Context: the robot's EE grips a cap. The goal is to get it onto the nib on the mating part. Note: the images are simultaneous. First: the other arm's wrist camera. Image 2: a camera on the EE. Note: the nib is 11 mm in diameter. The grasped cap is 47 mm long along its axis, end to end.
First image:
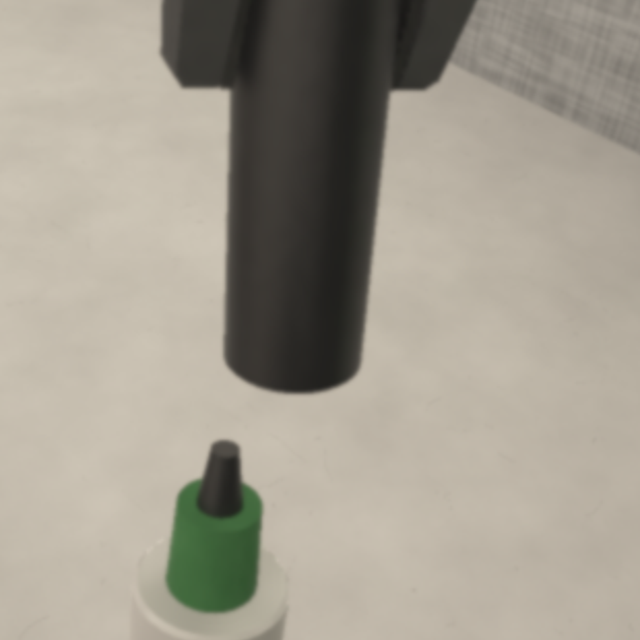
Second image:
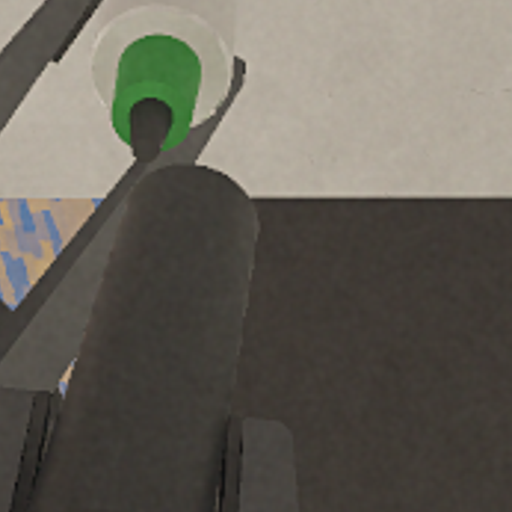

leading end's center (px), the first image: x=292, y=357
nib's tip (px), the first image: x=225, y=448
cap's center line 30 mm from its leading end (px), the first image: x=310, y=79
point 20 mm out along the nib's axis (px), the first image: x=242, y=284
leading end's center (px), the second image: x=191, y=220
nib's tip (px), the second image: x=145, y=150
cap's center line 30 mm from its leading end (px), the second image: x=143, y=423
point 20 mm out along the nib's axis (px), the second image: x=125, y=257
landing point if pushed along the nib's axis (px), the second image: x=197, y=164
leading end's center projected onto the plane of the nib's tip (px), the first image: x=280, y=443
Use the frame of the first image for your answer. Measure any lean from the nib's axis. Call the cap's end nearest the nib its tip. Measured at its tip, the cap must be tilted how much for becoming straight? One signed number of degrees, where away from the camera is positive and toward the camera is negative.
-2°
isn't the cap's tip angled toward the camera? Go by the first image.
no
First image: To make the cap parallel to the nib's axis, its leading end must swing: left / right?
left
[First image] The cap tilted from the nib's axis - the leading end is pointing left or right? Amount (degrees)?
right, 3°
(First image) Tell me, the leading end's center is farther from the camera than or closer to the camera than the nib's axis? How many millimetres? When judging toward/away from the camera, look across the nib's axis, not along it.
farther, 2.1 mm
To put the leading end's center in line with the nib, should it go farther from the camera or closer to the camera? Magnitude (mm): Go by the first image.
closer, 2.1 mm
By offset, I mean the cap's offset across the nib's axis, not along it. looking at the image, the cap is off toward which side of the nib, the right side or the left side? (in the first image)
the right side
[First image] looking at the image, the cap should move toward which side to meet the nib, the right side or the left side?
the left side
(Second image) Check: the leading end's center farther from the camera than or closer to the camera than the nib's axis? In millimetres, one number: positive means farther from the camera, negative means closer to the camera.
0.8
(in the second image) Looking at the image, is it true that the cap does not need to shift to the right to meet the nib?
Yes
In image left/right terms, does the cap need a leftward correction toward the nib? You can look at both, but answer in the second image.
Yes
